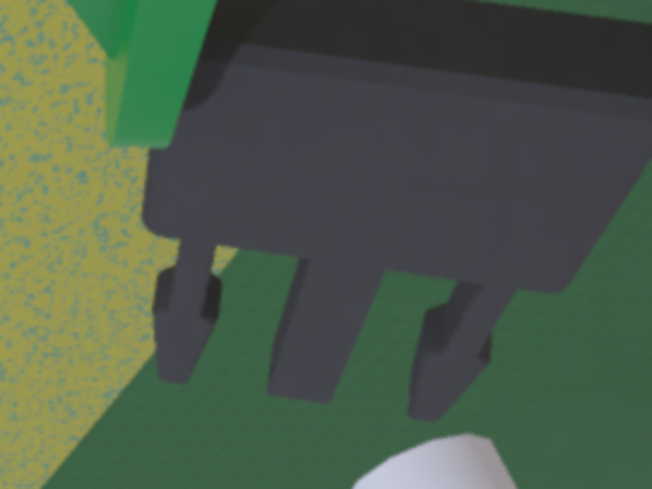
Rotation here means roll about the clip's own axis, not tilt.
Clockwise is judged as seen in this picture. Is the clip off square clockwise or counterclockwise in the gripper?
Clockwise
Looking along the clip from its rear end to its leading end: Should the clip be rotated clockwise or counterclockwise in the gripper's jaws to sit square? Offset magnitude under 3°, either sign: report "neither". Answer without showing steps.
Counterclockwise
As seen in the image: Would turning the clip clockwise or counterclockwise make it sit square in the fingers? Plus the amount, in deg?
Counterclockwise, 10°
